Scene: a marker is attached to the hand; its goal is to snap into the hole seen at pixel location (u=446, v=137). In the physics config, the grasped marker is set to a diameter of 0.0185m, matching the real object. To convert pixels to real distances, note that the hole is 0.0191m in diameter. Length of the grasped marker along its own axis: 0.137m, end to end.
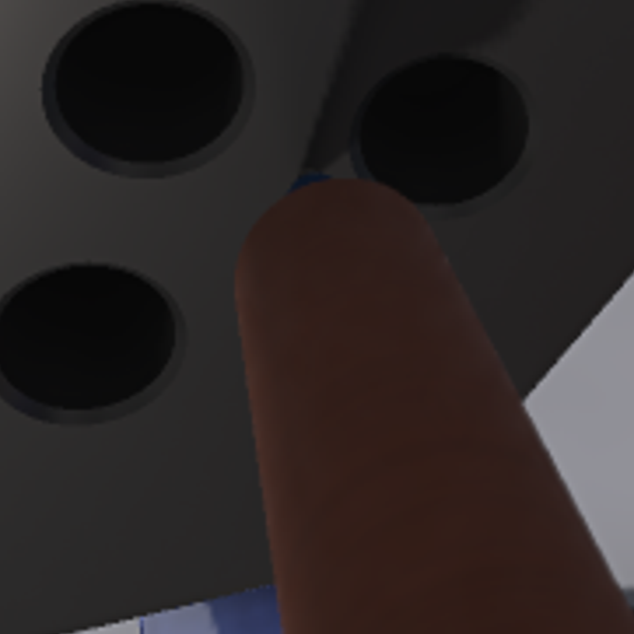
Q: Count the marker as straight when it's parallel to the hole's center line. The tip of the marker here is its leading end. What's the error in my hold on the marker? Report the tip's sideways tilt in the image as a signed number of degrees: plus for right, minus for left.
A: -4°

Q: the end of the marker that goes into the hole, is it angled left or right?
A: left

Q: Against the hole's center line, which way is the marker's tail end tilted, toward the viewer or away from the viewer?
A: Toward

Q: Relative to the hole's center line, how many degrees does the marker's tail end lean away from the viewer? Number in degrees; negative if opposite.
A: -15
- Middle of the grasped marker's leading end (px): [306, 176]
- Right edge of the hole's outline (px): [529, 121]
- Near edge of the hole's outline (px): [435, 64]
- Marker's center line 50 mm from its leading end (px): [355, 325]
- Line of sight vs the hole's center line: 30°
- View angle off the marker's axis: 15°
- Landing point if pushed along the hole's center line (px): [306, 175]
